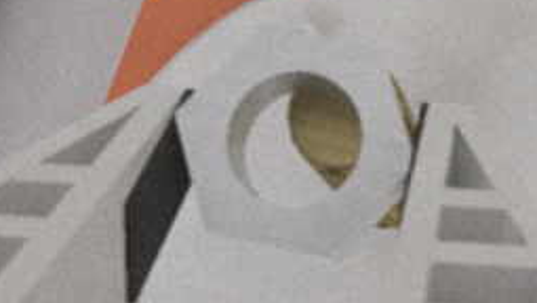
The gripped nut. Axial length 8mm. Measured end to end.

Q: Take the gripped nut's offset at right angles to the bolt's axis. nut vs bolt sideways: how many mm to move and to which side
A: 2.6 mm, right
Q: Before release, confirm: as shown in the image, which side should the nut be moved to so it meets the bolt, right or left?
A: Right
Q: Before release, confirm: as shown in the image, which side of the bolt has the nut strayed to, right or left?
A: Left
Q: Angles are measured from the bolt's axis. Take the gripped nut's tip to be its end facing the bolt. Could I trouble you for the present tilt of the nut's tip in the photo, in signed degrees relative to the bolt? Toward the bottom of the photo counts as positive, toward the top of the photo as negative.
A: -4°
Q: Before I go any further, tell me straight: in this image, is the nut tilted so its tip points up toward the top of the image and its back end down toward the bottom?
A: Yes
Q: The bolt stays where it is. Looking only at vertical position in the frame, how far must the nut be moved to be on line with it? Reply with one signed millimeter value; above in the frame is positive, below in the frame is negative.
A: +3.6 mm
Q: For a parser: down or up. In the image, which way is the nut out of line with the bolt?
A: down
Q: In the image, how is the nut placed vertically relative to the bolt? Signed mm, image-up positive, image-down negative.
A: -3.6 mm
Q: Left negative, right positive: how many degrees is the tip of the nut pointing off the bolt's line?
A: -3°
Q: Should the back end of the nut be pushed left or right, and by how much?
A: Left, 3°
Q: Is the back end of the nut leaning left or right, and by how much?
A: Right, 3°
